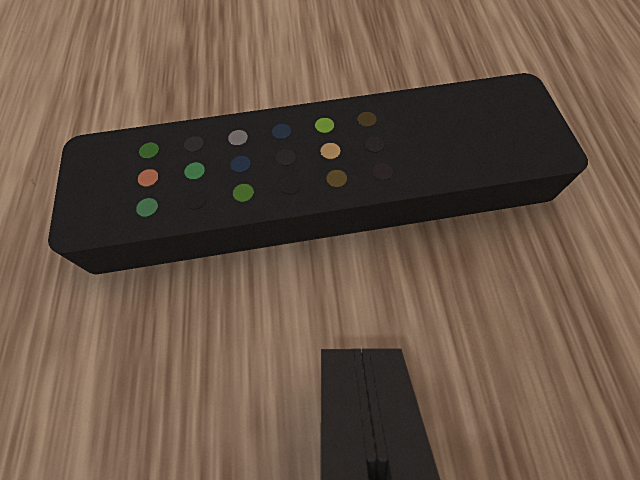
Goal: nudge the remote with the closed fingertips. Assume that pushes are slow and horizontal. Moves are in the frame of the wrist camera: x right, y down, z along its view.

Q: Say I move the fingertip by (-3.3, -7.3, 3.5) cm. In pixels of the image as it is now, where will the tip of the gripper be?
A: (265, 143)

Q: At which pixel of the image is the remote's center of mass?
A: (319, 169)

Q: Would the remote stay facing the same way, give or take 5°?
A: No.

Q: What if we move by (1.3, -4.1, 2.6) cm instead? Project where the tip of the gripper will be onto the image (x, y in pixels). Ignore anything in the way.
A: (388, 226)

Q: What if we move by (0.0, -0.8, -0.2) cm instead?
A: (361, 335)

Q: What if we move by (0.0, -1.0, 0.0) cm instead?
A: (360, 326)
